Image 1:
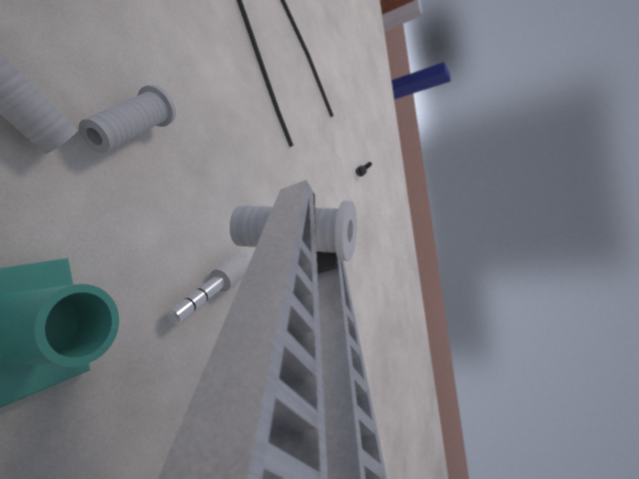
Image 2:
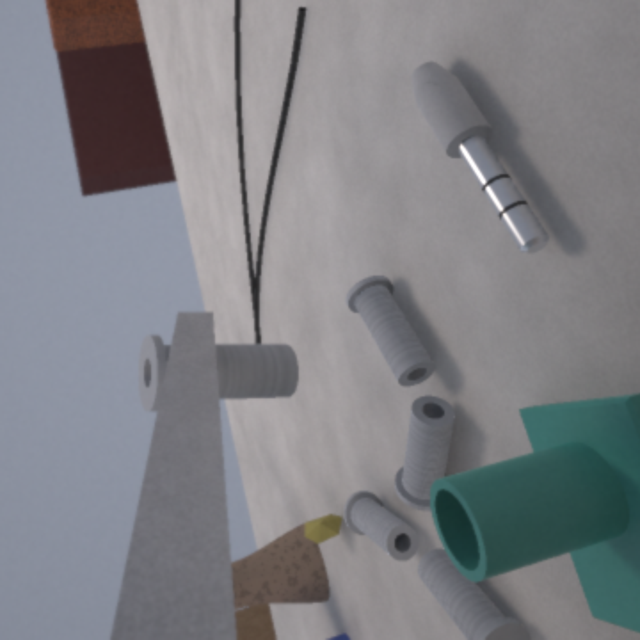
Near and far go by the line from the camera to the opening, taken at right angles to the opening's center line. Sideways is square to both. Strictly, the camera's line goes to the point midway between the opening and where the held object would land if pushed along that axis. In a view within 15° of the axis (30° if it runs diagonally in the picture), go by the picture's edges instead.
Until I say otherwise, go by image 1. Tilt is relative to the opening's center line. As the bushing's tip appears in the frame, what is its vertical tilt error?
Tip tilted up

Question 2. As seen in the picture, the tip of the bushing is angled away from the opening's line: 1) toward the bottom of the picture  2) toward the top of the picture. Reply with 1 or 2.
2

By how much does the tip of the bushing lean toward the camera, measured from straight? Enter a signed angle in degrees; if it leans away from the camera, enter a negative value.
11.0°

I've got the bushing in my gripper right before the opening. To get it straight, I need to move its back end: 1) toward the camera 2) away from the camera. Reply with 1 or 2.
1

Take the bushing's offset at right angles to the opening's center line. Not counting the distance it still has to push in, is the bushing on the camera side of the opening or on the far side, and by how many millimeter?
On the far side, 36.0 mm.

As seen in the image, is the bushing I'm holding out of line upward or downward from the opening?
upward
